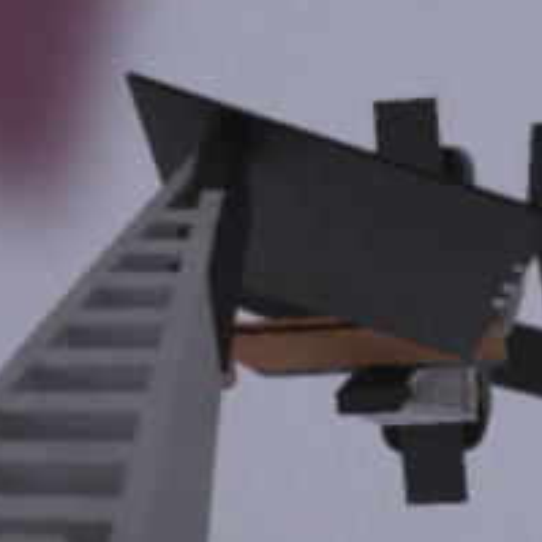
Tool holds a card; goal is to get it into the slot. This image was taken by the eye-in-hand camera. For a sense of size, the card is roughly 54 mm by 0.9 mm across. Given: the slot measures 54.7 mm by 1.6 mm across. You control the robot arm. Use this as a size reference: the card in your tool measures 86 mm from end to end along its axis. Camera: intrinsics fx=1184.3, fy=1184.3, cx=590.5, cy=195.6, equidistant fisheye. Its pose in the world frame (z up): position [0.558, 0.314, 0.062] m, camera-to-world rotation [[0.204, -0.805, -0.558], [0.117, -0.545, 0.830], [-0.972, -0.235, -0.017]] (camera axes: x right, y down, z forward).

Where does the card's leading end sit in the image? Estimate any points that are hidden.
(331, 314)
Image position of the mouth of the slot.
(342, 325)
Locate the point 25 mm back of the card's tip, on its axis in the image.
(332, 279)
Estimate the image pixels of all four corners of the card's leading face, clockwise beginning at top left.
(202, 268), (463, 354), (462, 358), (200, 273)
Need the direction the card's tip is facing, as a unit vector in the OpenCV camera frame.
[-0.22, 0.32, 0.92]
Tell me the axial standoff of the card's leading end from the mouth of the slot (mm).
11.1 mm
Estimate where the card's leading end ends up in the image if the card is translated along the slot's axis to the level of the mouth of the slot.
(343, 325)
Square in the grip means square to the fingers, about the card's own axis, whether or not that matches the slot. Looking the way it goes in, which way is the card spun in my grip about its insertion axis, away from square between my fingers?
Clockwise
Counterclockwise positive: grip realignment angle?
+19°
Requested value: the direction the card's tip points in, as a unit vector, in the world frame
[-0.82, 0.56, 0.12]
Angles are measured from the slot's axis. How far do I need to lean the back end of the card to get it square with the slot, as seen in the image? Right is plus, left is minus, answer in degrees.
-13°
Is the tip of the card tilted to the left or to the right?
The tip is tilted to the left.
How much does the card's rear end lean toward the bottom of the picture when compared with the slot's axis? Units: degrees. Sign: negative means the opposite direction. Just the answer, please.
-2
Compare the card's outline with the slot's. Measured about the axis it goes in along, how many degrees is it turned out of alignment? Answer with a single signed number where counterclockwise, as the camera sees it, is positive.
-19 degrees
